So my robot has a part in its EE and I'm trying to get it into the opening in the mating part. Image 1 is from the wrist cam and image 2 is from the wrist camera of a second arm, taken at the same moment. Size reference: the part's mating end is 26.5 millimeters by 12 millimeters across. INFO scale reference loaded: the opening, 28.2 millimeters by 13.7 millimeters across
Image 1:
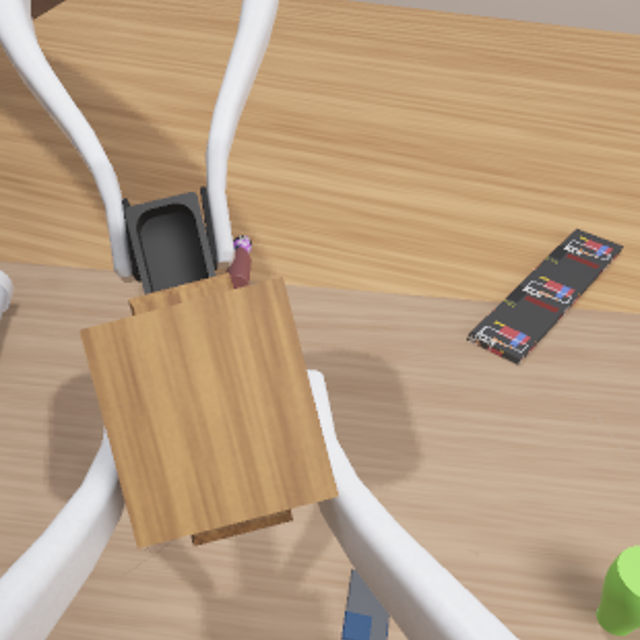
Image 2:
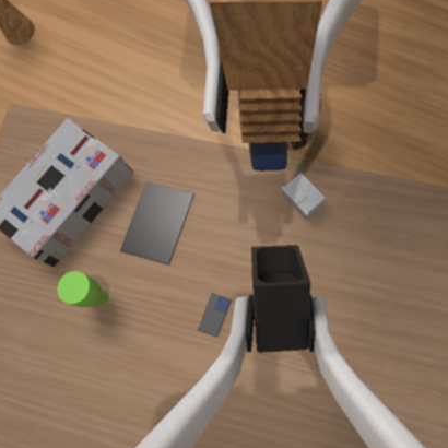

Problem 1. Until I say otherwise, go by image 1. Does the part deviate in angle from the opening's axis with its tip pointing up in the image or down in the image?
Down

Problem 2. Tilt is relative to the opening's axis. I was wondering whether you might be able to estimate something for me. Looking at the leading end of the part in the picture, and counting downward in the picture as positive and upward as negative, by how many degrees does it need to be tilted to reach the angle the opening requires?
-4°

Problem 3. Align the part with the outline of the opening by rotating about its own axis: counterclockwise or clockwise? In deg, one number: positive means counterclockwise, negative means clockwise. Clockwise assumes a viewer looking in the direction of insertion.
-1

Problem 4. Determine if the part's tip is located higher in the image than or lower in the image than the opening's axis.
Lower

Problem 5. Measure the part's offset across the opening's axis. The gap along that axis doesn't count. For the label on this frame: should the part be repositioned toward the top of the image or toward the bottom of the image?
Top

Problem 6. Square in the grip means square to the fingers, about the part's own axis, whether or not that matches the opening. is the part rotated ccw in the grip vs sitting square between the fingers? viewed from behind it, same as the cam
yes

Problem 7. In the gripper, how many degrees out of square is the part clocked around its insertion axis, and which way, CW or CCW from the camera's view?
13° CCW
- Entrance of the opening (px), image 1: [176, 268]
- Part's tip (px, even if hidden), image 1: [212, 408]
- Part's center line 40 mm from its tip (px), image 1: [209, 413]
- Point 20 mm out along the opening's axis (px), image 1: [171, 257]
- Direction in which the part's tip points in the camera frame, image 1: [0.00, -0.04, 1.00]
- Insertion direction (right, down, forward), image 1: [-0.02, -0.11, 0.99]
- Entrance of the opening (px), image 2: [278, 263]
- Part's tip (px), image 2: [267, 161]
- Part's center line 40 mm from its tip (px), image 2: [262, 14]
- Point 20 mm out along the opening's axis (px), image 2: [276, 199]
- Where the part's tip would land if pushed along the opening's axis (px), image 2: [269, 231]
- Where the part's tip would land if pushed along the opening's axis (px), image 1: [211, 398]

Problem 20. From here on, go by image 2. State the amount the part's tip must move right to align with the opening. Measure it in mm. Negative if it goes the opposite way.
+2.7
